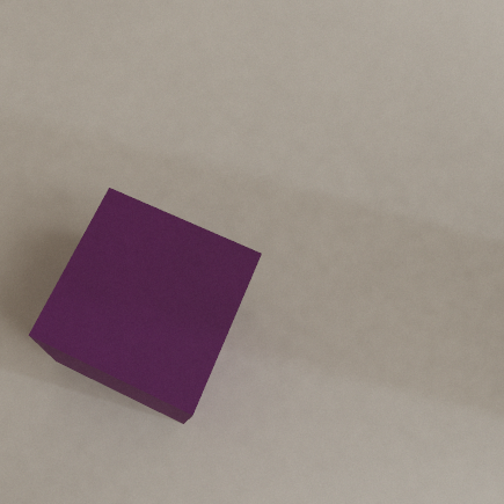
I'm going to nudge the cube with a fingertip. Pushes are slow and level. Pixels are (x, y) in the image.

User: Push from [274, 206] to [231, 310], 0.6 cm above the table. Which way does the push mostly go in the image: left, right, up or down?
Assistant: down

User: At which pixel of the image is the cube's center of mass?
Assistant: [148, 312]

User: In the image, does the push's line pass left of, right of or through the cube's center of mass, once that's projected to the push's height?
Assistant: Right of it

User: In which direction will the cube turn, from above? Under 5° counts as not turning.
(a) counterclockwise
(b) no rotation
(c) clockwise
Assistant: c
